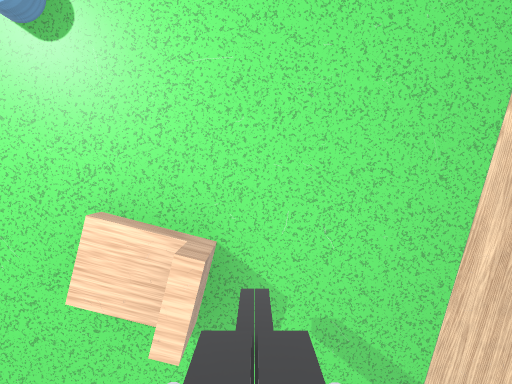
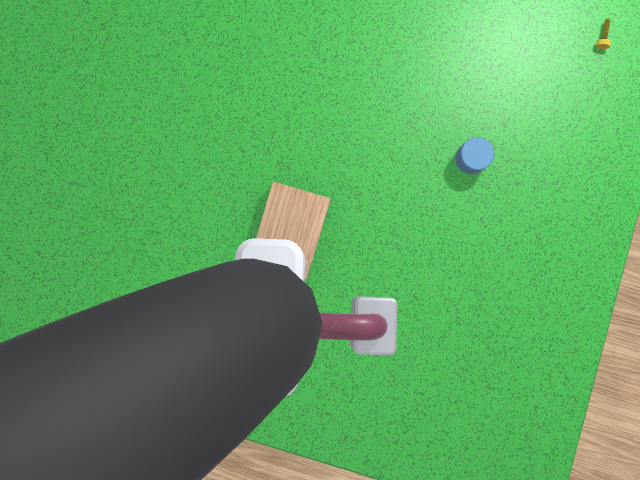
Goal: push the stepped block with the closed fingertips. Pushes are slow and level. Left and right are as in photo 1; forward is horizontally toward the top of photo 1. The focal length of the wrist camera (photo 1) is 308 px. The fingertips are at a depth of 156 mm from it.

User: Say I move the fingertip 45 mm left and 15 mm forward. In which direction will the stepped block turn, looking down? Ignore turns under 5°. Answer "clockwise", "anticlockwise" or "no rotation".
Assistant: anticlockwise

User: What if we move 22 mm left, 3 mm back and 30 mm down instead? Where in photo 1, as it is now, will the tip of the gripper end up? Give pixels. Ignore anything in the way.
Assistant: (218, 282)
